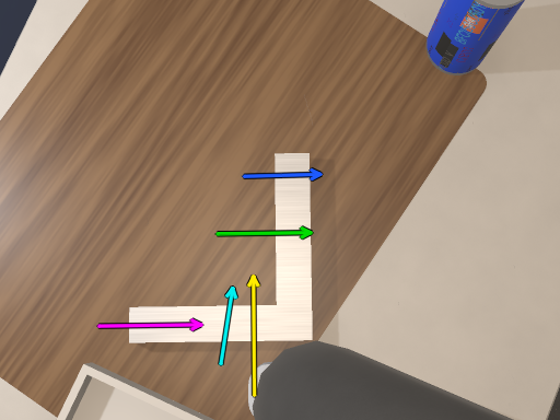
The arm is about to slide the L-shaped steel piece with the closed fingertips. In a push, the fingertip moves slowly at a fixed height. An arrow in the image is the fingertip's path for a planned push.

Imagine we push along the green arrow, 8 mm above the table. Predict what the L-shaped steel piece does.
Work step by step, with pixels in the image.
The push goes from [217, 233] to [310, 232].
In the image, it goes mostly right.
The center of mass is at [254, 280].
The push's line passes above the center of mass.
Pushing right, above the center of mass, turns it clockwise.
Answer: It slides, and turns clockwise by about 20° (seen from above).
